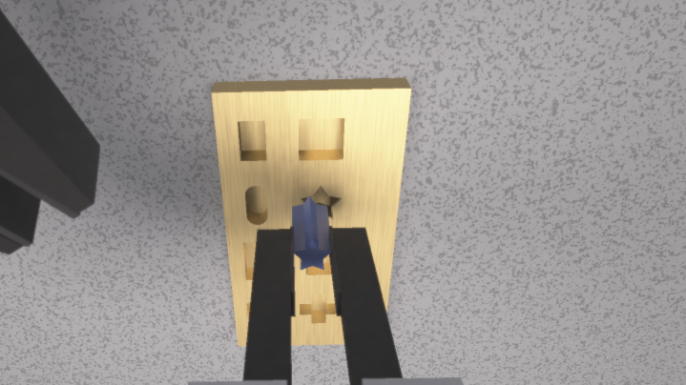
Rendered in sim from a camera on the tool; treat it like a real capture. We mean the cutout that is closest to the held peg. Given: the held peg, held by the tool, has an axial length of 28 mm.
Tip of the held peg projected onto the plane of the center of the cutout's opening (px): (308, 197)
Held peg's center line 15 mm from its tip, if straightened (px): (310, 234)
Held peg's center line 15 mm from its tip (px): (310, 234)
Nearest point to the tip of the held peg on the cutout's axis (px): (321, 218)
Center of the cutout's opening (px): (320, 204)
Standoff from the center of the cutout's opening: 9.4 mm
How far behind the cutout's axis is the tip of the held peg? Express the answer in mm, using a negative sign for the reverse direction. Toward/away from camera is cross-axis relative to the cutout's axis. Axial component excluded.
-3.5
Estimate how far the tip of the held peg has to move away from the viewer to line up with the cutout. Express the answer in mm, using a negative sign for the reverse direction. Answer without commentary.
3.5
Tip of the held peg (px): (309, 211)
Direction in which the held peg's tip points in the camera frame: [0.00, -0.58, 0.81]
